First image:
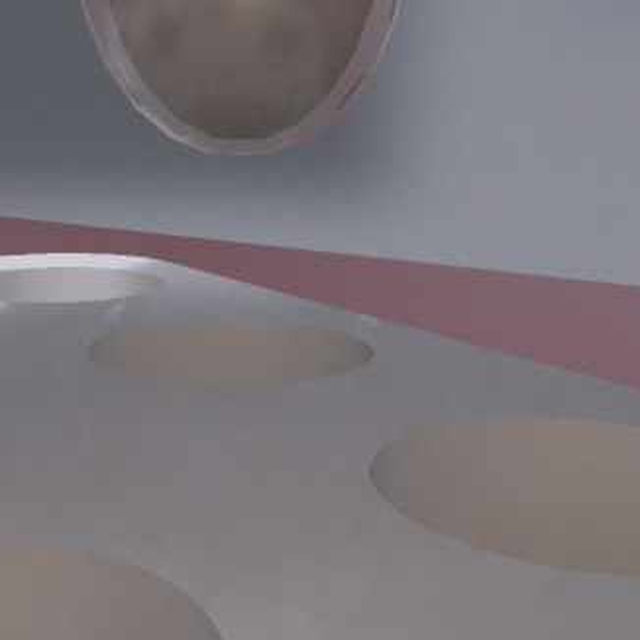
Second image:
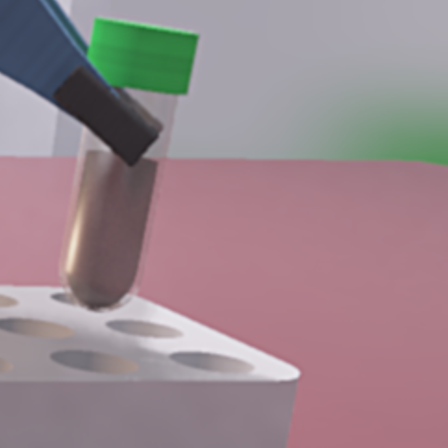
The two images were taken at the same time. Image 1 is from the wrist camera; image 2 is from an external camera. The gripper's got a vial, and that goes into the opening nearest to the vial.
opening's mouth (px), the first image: [230, 347]
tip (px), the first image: [238, 154]
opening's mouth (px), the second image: [94, 361]
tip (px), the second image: [93, 310]
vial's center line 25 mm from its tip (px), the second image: [115, 195]
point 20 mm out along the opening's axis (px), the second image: [106, 271]
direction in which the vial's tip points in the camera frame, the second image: [-0.15, 0.95, 0.29]
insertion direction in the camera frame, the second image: [-0.11, 0.96, 0.27]
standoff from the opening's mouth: 11.3 mm
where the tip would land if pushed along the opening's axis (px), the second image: [86, 361]
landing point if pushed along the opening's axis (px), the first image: [238, 353]
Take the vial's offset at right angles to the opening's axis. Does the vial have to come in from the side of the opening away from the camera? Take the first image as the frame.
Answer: No
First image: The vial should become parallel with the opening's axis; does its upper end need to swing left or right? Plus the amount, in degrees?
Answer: 0.6 deg left
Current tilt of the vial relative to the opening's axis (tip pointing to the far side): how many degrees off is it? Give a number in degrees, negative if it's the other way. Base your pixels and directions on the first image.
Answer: -2.7
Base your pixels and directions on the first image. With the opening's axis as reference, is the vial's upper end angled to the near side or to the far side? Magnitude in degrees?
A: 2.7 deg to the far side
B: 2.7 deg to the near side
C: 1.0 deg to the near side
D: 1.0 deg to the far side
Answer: A
